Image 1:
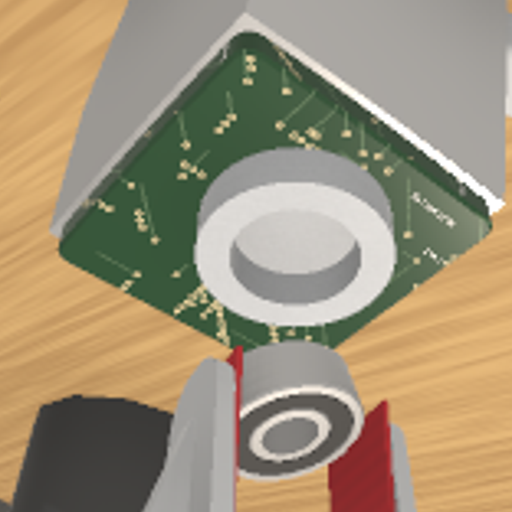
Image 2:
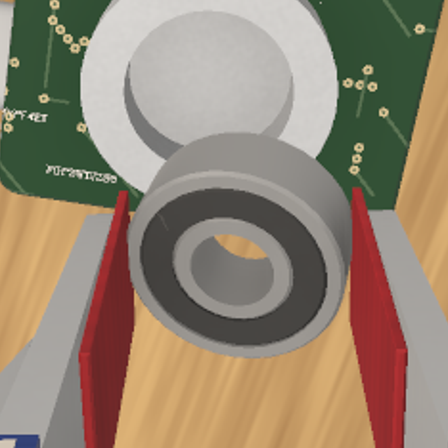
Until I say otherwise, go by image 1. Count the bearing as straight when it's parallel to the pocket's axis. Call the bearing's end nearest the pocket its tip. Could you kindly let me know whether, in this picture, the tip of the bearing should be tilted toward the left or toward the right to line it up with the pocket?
The tip should be tilted toward the right.
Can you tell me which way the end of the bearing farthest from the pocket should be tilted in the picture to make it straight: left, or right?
Left
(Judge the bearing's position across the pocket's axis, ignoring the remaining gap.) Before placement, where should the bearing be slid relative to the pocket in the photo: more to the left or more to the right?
It should be slid more to the right.
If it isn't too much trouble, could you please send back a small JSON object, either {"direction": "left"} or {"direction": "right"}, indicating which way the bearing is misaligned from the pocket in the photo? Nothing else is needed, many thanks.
{"direction": "left"}
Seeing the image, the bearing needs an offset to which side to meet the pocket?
The right
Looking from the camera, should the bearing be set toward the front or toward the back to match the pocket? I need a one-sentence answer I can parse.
It should be set toward the back.
